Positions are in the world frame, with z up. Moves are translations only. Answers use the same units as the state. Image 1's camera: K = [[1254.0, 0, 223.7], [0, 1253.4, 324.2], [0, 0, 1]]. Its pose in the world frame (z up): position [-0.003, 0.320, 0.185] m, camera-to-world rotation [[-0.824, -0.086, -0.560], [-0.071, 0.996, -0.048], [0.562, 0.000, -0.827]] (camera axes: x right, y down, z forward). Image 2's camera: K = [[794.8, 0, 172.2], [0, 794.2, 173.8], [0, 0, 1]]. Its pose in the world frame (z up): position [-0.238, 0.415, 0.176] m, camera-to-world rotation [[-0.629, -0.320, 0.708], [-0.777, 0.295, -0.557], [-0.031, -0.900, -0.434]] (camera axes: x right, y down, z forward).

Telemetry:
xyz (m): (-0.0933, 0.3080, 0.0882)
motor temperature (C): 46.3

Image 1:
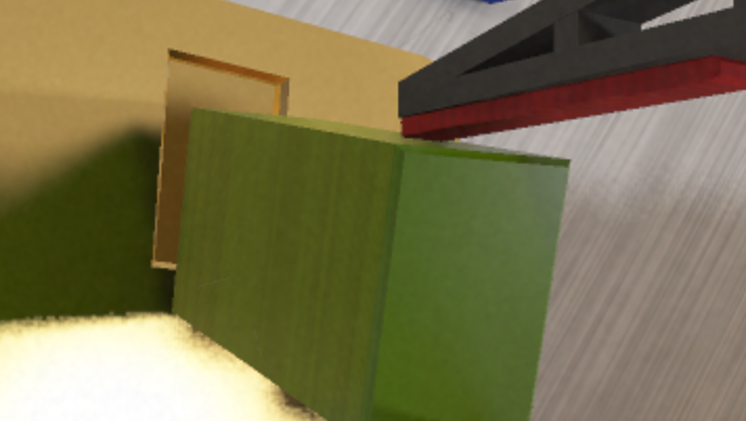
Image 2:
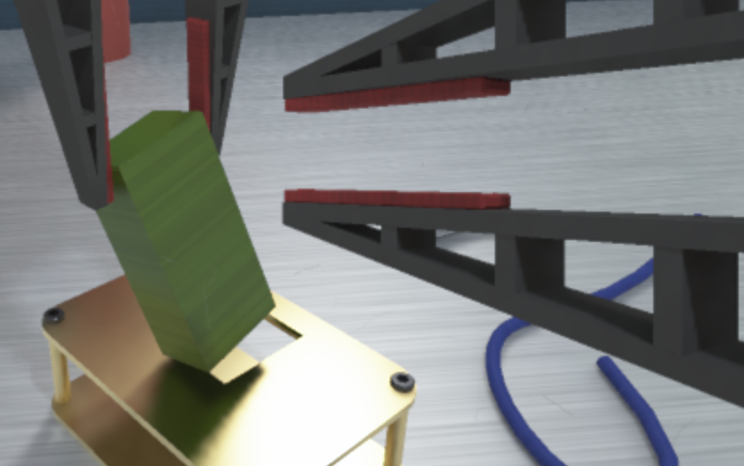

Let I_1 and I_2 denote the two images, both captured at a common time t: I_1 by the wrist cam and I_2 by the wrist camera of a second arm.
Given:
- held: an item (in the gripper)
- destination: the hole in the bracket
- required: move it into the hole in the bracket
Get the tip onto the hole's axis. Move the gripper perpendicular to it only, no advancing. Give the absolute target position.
(-0.0934, 0.3008, 0.0882)
